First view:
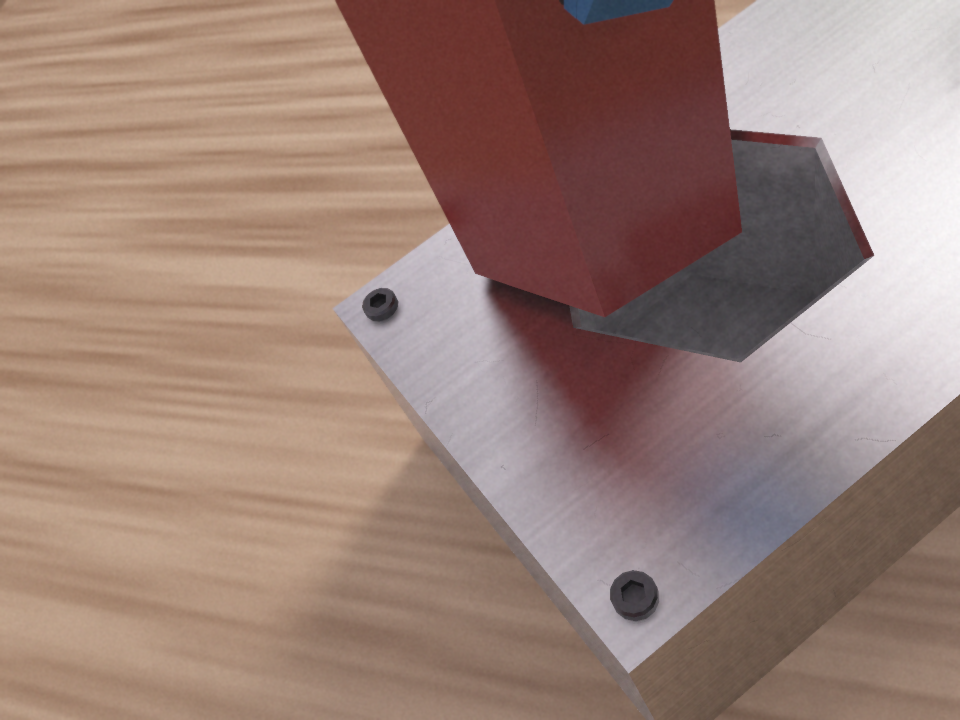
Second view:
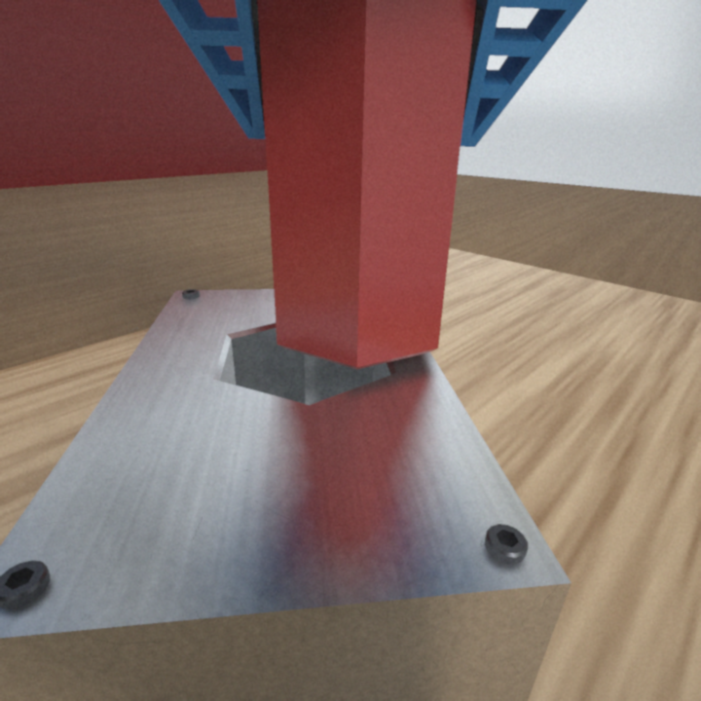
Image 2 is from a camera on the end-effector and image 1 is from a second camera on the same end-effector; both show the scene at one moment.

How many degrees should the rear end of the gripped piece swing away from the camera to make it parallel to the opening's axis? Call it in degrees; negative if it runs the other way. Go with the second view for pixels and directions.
-2
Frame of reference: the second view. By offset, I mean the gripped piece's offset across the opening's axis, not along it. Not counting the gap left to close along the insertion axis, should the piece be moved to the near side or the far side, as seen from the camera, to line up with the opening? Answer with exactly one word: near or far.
near
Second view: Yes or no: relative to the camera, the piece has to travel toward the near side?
Yes
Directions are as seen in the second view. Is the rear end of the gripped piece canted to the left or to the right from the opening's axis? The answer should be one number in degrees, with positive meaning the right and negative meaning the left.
-1
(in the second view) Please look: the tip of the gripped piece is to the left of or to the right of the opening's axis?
right
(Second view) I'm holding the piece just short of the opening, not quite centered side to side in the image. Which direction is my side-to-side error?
Rightward.
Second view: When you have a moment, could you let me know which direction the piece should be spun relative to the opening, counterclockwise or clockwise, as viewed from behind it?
Counterclockwise
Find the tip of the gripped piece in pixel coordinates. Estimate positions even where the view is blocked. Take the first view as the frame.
(603, 201)
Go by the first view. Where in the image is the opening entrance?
(700, 230)
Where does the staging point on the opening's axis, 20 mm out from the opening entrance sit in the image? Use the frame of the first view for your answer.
(684, 114)
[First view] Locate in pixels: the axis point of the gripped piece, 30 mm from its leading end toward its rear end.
(550, 22)
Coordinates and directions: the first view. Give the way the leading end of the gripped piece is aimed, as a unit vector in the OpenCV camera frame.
[0.30, 0.53, 0.79]
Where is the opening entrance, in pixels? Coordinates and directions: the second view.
(305, 352)
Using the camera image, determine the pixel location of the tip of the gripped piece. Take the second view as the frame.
(357, 333)
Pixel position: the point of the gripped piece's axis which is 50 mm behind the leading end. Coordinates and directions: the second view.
(363, 93)
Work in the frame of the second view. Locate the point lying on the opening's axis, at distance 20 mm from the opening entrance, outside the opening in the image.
(303, 265)
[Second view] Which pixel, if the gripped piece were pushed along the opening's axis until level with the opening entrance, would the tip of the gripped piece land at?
(357, 339)
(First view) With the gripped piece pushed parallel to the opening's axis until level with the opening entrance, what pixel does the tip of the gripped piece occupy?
(605, 209)
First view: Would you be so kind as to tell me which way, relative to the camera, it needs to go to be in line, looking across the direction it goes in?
Toward the camera
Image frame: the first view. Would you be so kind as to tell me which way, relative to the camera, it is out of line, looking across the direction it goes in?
Away from the camera
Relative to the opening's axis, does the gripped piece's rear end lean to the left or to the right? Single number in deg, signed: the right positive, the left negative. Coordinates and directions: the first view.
-1
